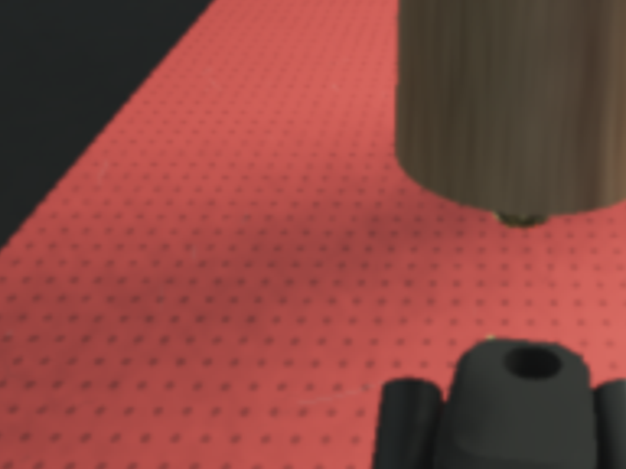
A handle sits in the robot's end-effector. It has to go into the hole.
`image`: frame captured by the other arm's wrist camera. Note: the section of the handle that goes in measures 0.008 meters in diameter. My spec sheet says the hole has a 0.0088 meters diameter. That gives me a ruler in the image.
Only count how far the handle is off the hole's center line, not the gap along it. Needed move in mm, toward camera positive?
-5.3 mm
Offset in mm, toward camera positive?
5.3 mm
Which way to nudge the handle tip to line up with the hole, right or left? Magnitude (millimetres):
Right, 2.6 mm
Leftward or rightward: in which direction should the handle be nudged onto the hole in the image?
Rightward
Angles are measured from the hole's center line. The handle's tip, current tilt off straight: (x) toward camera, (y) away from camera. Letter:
y
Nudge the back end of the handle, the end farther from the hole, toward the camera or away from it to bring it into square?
Away from it
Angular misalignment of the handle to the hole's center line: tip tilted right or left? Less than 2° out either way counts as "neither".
neither
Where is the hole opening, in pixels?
(532, 362)
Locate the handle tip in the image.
(521, 213)
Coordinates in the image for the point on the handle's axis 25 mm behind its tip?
(533, 29)
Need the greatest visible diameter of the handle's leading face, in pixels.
58 px
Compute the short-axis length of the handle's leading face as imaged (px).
31 px
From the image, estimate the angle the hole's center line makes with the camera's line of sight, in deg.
57°
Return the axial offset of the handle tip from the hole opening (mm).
25.4 mm
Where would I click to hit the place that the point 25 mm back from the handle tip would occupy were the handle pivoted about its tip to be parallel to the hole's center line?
(530, 21)
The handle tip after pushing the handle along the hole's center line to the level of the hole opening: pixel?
(513, 382)
